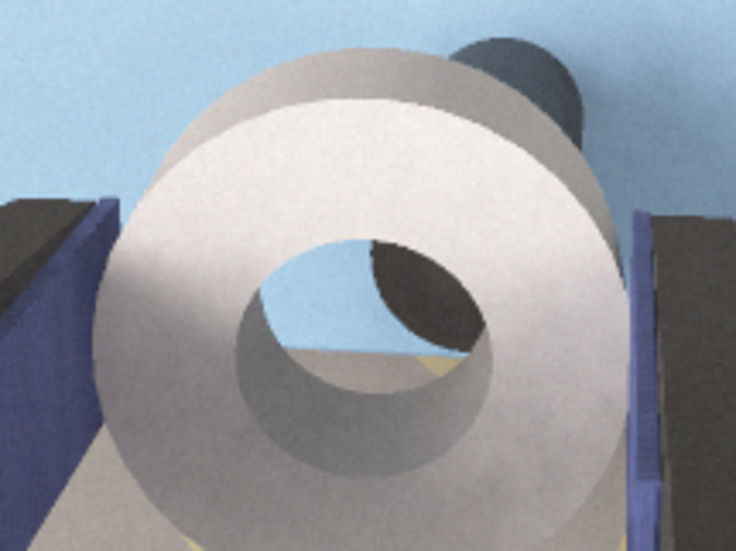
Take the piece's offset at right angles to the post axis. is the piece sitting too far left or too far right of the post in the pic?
too far left
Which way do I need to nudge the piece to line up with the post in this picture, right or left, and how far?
Right, 6 mm
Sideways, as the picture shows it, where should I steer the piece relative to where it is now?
Further right
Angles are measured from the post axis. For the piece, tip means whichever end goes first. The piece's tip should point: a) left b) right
b
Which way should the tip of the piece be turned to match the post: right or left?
Right
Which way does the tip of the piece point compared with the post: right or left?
Left
